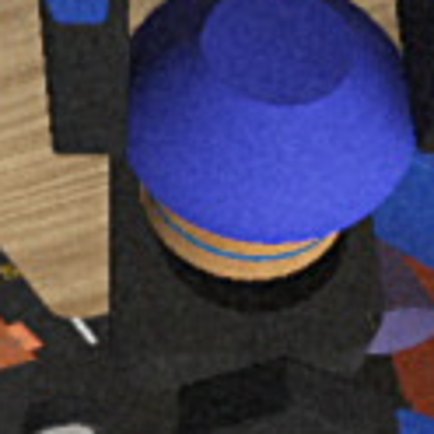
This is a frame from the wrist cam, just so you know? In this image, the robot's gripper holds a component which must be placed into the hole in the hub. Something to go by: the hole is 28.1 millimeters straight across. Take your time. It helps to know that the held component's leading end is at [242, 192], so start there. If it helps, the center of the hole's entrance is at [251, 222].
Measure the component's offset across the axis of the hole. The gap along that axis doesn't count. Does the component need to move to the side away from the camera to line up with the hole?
Yes

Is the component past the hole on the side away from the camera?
No

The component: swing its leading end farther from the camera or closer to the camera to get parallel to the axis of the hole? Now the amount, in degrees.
farther, 6°

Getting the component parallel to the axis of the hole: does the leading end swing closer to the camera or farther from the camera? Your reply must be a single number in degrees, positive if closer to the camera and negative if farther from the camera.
-6

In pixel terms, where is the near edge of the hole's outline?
[232, 310]

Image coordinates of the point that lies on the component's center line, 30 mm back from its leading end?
[276, 48]

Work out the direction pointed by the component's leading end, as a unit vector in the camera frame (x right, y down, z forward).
[-0.04, 0.58, 0.82]

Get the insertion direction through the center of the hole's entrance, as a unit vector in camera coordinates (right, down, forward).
[0.00, 0.50, 0.87]

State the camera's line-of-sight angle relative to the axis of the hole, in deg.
26°

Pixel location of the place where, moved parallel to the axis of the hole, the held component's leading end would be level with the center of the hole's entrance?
[230, 249]
